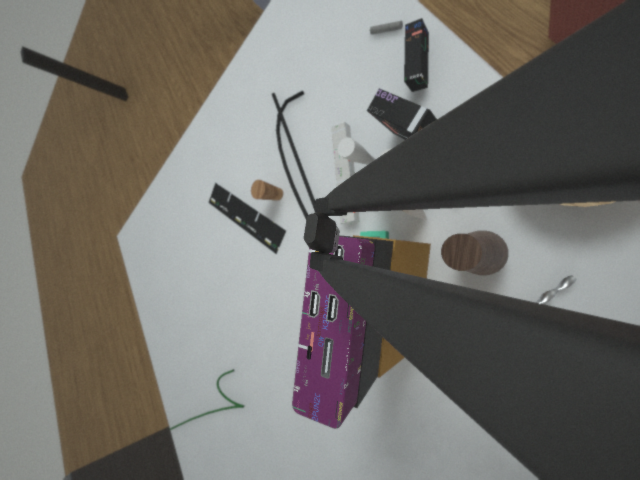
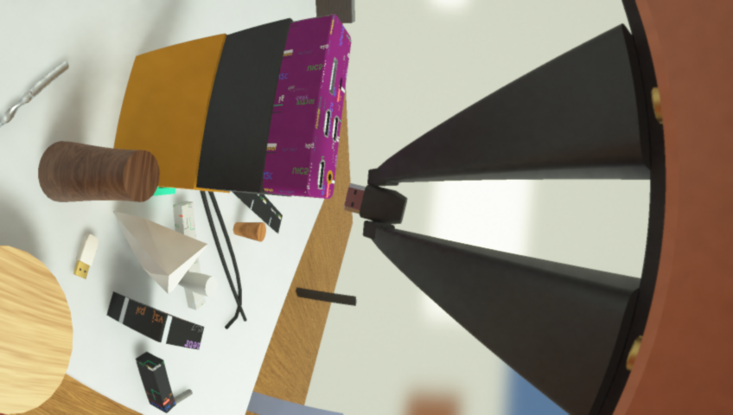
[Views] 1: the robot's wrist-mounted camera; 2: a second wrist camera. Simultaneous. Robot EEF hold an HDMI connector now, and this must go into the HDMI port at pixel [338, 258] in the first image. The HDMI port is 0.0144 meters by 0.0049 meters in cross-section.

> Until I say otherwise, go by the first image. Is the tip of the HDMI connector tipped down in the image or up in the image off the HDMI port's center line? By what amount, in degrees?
Down, 9°
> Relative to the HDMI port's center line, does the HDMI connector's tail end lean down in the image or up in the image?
Up
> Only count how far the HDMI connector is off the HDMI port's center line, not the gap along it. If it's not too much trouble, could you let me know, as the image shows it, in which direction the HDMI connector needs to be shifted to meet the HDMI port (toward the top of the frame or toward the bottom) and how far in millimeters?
Toward the bottom of the frame, 10.2 mm
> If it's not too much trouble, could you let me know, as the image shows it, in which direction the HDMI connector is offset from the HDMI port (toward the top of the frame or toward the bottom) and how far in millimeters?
Toward the top of the frame, 10.2 mm
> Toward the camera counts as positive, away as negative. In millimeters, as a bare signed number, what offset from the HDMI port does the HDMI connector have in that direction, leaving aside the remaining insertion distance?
5.4
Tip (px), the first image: (334, 239)
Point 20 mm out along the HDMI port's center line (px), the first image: (324, 259)
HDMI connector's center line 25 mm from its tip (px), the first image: (315, 230)
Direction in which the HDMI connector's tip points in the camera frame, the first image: [0.41, 0.17, 0.89]
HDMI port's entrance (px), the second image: (321, 174)
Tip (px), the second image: (347, 196)
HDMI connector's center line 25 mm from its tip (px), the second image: (394, 208)
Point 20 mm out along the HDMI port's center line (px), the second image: (355, 176)
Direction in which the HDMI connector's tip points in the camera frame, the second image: [-0.93, -0.24, 0.29]
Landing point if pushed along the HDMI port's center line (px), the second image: (315, 194)
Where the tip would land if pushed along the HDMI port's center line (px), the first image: (346, 240)
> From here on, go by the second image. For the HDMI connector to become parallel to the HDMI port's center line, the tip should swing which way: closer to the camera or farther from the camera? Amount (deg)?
0°
